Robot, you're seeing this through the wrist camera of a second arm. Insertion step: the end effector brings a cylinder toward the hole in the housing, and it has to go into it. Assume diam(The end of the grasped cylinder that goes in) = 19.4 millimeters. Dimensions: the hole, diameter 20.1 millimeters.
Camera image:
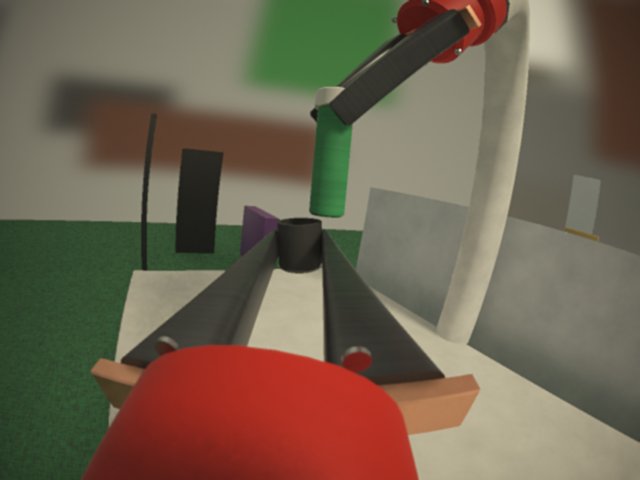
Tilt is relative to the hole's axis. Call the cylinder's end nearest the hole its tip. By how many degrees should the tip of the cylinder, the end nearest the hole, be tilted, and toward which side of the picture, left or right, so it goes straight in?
5° to the right
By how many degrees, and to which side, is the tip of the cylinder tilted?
5° to the left
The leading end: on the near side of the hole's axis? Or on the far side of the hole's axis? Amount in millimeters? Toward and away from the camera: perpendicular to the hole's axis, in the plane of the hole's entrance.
Hard to tell from this view: probably between 1 mm to the near side and 12 mm to the far side. A closer look or another angle would help.
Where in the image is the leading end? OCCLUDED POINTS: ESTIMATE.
[326, 215]
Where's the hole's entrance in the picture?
[299, 221]
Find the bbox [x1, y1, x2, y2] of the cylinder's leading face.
[311, 213, 341, 217]
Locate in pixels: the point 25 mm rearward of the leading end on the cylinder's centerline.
[330, 169]
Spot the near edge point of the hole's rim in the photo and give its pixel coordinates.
[298, 224]
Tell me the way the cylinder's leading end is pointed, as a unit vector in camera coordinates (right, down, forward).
[-0.09, 0.97, 0.21]
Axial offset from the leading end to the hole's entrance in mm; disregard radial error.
2 mm
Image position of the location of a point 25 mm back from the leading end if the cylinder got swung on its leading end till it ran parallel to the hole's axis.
[326, 169]
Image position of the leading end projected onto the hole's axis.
[299, 217]
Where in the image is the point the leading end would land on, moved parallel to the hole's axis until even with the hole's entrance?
[326, 219]
